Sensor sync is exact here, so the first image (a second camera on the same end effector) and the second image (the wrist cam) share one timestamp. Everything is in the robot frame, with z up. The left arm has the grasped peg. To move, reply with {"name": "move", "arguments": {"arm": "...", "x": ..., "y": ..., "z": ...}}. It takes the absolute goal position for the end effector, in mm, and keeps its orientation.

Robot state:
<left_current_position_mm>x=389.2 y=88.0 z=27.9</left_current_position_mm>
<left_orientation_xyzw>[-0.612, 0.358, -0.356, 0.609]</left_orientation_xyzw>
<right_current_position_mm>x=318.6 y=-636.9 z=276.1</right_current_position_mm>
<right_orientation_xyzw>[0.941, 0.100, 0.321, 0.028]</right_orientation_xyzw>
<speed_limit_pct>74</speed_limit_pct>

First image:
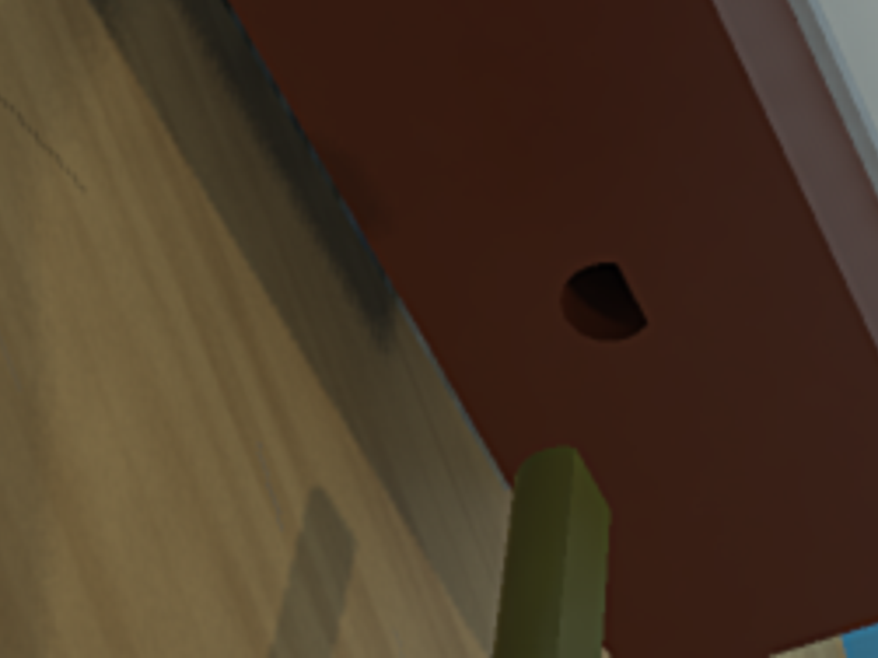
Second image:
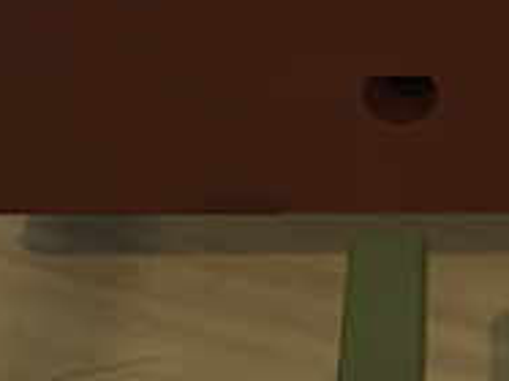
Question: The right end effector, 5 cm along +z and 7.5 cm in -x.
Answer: {"name": "move", "arguments": {"arm": "right", "x": 243.6, "y": -636.9, "z": 326.1}}
